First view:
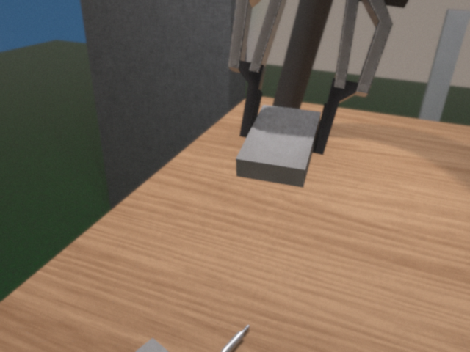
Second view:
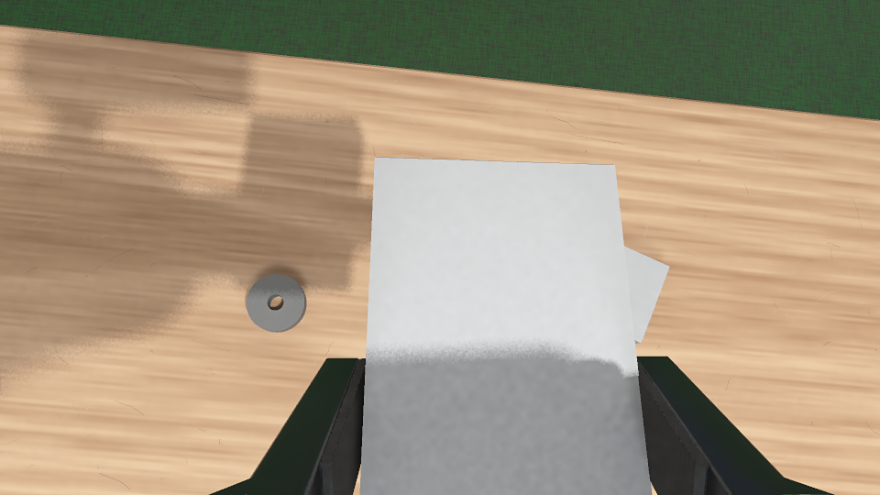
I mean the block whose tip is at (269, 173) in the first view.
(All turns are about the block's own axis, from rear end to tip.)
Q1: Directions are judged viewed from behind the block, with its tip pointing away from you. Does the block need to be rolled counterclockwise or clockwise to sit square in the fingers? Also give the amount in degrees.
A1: Counterclockwise, 5 degrees

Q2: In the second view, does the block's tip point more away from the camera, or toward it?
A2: Away

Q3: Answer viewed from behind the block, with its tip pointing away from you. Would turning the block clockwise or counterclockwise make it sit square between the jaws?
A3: Counterclockwise

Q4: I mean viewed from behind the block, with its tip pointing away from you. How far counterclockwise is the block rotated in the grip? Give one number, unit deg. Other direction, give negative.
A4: -5
